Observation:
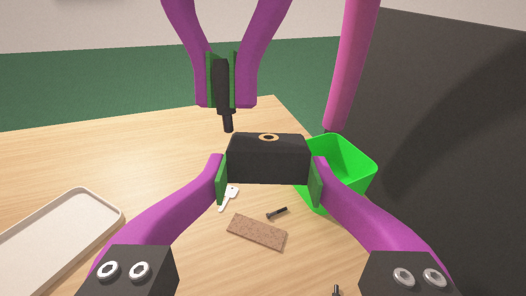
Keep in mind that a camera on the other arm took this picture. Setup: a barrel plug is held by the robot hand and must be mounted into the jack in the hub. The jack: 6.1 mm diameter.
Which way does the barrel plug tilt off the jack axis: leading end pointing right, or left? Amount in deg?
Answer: 4.2 degrees right
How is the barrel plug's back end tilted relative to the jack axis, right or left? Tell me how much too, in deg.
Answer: 4.2 degrees left
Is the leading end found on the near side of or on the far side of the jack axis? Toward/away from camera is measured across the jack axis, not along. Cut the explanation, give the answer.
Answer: far side
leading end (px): [228, 132]
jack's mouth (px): [268, 137]
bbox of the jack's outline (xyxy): [263, 135, 274, 139]
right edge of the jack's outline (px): [274, 137]
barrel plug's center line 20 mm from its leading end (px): [224, 96]
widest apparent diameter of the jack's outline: 11 px
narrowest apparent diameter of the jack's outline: 4 px
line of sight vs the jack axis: 68.1 degrees
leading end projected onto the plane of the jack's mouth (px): [229, 135]
